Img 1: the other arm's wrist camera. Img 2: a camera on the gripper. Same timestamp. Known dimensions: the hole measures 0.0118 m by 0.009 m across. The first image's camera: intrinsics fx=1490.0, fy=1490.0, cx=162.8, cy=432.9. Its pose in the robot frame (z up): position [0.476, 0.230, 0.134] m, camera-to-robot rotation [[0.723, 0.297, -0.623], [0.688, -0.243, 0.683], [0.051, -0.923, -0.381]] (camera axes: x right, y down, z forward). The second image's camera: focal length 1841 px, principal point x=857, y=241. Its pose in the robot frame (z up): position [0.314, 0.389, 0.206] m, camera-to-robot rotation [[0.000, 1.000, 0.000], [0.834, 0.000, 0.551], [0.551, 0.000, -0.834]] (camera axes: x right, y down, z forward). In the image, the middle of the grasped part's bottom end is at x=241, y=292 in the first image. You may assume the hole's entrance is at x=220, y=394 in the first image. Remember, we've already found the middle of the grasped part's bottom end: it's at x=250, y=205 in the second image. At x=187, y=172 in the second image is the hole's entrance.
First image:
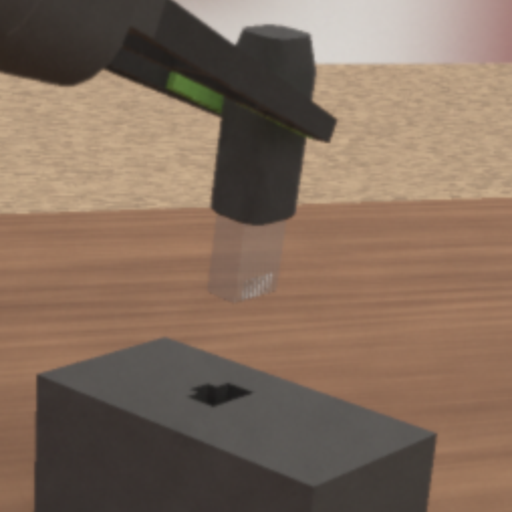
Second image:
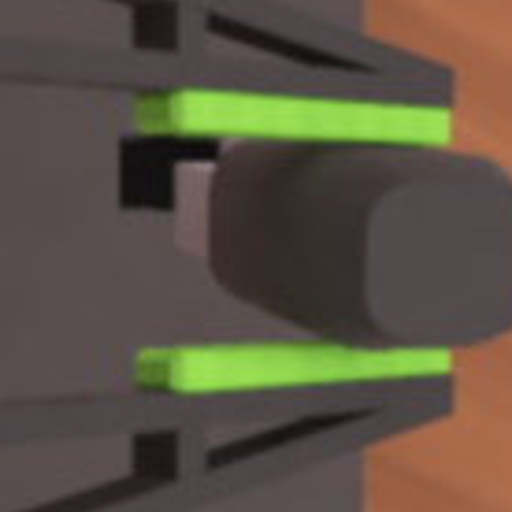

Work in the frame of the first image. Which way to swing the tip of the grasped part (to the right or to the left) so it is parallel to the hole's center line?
Right

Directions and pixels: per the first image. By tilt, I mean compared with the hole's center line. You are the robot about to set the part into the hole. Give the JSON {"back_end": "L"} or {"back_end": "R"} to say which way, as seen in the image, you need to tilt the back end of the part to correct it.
{"back_end": "L"}

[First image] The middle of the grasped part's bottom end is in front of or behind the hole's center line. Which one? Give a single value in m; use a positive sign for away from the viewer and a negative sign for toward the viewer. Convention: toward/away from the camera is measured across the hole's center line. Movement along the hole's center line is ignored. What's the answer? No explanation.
-0.0022

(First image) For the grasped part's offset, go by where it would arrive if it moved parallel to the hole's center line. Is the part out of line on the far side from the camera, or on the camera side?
On the camera side, 2.2 mm.

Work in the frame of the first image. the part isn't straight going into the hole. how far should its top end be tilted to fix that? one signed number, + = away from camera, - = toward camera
+4°

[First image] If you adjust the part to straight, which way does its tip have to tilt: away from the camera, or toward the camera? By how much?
Toward the camera, 4 degrees
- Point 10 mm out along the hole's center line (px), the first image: x=224, y=344
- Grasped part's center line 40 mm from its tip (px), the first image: x=271, y=70
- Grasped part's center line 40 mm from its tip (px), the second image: x=416, y=251
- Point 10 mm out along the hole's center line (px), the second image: x=216, y=169
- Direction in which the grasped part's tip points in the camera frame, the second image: [-0.54, -0.09, 0.84]
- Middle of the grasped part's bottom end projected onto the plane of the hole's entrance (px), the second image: x=186, y=209
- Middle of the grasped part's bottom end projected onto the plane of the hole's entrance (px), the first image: x=233, y=399

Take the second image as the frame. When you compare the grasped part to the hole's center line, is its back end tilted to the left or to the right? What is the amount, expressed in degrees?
Left, 1 degree
